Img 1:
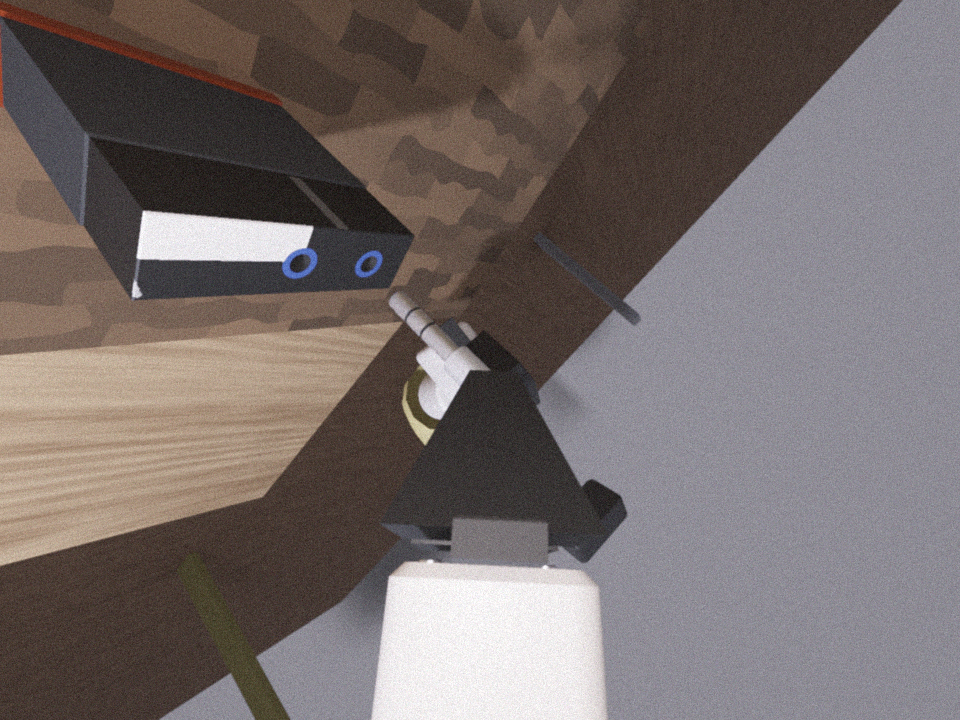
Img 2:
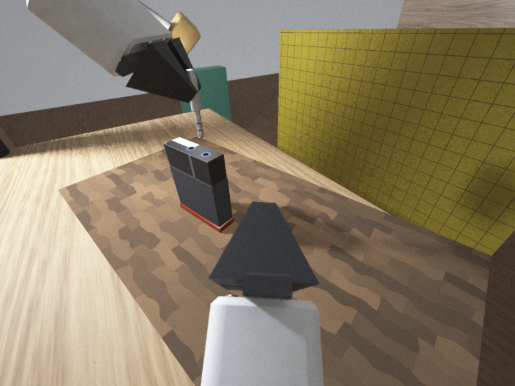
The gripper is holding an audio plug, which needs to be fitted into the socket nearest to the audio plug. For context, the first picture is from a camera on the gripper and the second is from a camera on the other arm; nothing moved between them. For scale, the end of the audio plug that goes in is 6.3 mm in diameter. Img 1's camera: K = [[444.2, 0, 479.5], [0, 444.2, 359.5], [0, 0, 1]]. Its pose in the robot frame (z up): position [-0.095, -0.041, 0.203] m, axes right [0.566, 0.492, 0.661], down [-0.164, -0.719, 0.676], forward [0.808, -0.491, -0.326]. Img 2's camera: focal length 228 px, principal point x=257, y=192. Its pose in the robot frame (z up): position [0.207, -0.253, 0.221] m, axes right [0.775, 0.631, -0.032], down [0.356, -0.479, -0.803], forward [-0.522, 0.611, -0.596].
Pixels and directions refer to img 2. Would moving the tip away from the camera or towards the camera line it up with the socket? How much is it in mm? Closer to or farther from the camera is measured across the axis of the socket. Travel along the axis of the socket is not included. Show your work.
Img 2: tip at x=201, y=138, socket at x=205, y=154
Img 1: tip at x=395, y=297, socket at x=369, y=264
Let g be the gap along the axis, d the offset away from img 2's camera, and s the offset to the right in img 2
s ≈ -1.4 mm
In img 2 it looks 18.0 mm out along the axis: 0.9 g + 0.44 d = 18.0
In img 1 it looks 13.1 mm out along the axis: 0.8 g - 0.6 d + 0.03 s = 13.1
Solving: g = 18.6 mm, d = 2.9 mm
Final answer: towards, 2.9 mm

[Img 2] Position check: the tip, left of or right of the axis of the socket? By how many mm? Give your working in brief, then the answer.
Tip at x=201, y=138, socket at x=205, y=154
Gap along the axis ≈ 18.6 mm
Pushed straight in, it lands at x=204, y=153
Its miss has a component of 1.3 px left
Scale that way ≈ 0.9 px/mm
Offset = 1.3 / 0.9 = 1.4 mm
Final answer: left, 1.4 mm
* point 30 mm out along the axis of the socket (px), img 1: x=422, y=320
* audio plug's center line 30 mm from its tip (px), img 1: x=455, y=358
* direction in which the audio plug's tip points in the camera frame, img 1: [-0.67, -0.67, 0.32]
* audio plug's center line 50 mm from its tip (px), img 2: x=192, y=88
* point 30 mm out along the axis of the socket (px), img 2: x=201, y=128
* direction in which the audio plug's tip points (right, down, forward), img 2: [0.02, 0.80, 0.59]
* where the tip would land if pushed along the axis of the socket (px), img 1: x=362, y=262
